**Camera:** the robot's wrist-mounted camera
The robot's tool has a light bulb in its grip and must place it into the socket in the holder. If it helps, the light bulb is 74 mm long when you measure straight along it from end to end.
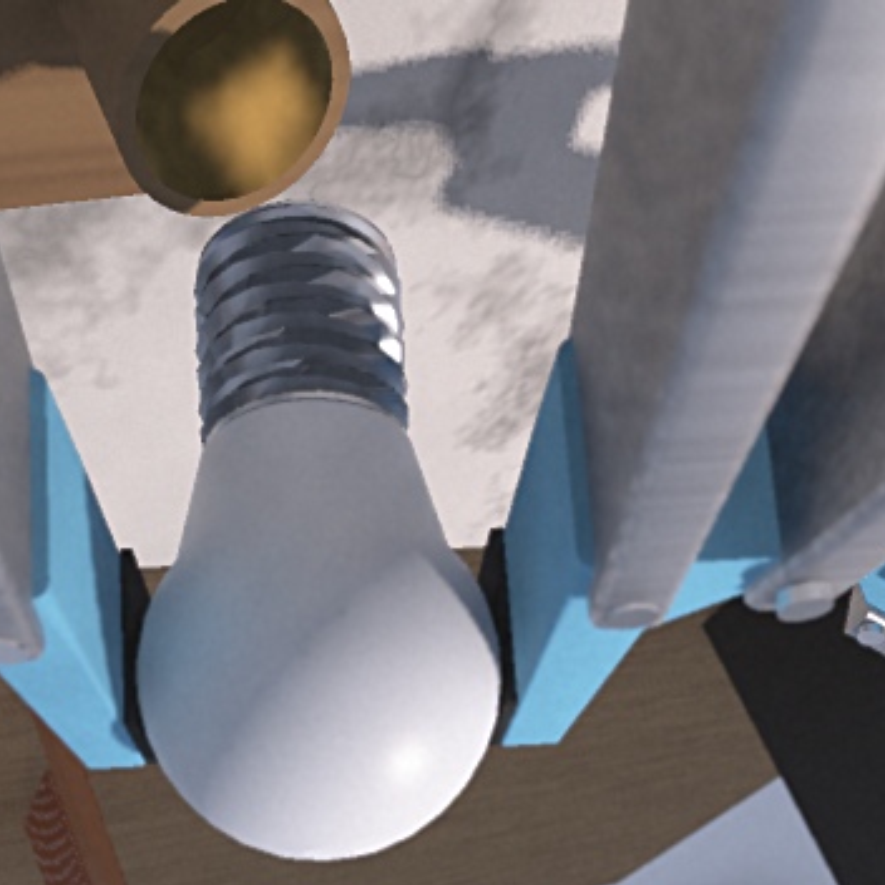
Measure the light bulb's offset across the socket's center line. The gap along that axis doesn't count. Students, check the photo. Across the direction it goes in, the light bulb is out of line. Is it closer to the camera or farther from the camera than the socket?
Farther
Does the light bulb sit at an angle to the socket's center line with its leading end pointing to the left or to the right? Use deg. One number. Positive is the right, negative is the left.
19
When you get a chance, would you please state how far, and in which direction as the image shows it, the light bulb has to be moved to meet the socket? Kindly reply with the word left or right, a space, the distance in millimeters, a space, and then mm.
right 1.8 mm
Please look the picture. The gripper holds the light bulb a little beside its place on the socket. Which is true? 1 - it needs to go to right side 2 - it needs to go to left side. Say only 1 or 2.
1
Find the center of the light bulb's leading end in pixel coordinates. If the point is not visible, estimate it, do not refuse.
(296, 273)
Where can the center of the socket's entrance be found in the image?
(235, 106)
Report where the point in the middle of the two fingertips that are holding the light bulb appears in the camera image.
(318, 673)
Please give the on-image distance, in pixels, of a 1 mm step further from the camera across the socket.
6.9
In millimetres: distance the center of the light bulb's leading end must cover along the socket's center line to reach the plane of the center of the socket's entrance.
23.7 mm
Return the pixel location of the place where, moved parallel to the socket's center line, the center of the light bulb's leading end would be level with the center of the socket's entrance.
(230, 131)
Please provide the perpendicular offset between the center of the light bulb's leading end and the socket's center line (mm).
3.3
